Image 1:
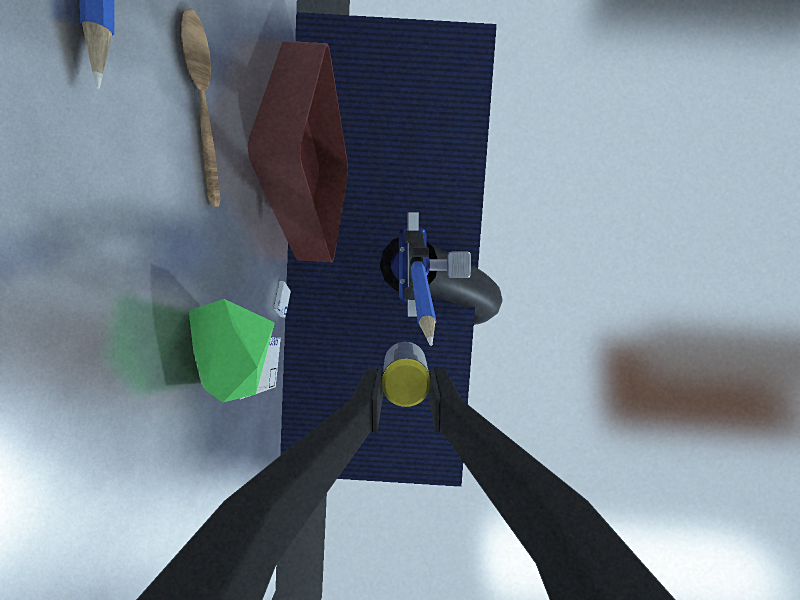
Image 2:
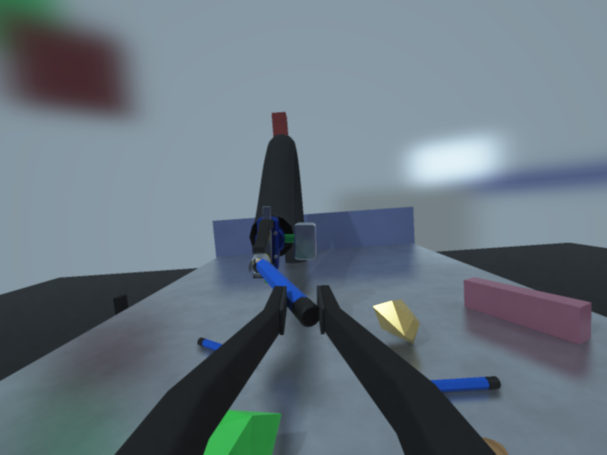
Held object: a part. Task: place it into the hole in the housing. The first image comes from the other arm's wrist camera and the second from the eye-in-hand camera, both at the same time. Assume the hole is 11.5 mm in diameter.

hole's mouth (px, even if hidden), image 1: [405, 361]
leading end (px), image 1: [431, 345]
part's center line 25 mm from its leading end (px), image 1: [426, 320]
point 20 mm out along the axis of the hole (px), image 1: [404, 349]
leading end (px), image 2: [256, 258]
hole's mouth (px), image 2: [258, 267]
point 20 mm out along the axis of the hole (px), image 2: [255, 273]
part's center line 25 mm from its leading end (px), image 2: [263, 266]
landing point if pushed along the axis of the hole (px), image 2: [259, 253]
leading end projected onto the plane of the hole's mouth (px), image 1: [435, 359]

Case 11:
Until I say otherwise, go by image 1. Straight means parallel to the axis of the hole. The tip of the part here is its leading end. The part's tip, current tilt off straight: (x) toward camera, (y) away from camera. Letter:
y

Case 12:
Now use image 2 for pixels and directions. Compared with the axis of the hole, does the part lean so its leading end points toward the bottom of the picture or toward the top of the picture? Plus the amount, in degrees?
up, 1 degree

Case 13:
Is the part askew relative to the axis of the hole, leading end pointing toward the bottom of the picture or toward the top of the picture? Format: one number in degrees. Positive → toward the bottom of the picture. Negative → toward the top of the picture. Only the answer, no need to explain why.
-1
